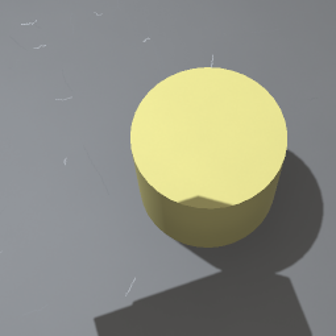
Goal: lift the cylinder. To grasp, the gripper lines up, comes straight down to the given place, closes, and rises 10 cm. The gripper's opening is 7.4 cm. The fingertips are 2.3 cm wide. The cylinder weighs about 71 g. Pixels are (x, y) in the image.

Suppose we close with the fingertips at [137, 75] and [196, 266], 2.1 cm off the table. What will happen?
It's held firmly, and lifts cleanly.
